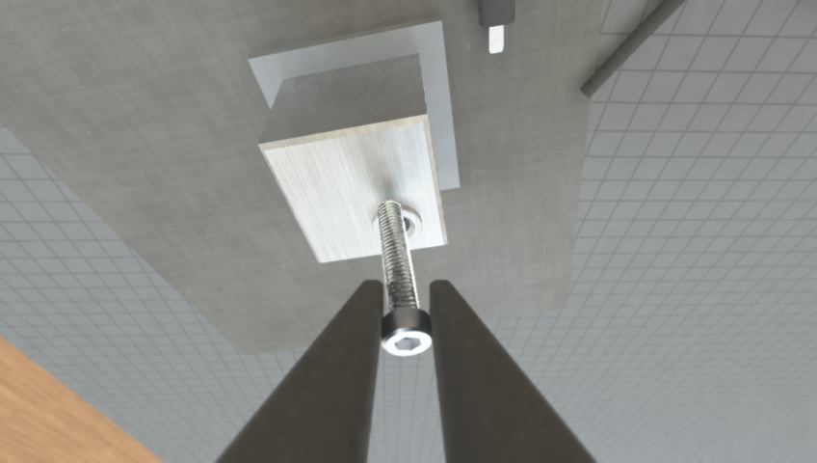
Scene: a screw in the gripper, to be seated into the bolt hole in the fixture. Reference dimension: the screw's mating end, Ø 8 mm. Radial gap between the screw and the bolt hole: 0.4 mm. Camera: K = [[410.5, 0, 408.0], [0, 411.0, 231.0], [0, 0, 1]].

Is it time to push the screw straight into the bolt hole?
No. Swing the screw's rear end 5 degrees to the left, pivoting on its leading end. Shift the screw 2.4 mm to the right and 10.3 mm further from the camera. Then guide it straight in.

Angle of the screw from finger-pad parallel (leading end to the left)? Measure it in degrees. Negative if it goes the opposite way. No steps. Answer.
7

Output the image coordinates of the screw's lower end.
[389, 208]

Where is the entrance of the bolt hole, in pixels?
[397, 228]

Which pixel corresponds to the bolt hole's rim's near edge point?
[397, 219]

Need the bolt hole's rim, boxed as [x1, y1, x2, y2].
[384, 219, 410, 237]

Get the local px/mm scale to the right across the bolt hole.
3.0

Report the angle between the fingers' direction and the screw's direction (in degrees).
31

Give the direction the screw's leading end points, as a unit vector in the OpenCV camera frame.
[-0.13, -0.71, 0.69]

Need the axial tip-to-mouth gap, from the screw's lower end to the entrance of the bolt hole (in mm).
1.4

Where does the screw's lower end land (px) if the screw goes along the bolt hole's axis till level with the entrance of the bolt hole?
[389, 206]

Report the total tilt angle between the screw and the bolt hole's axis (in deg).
5
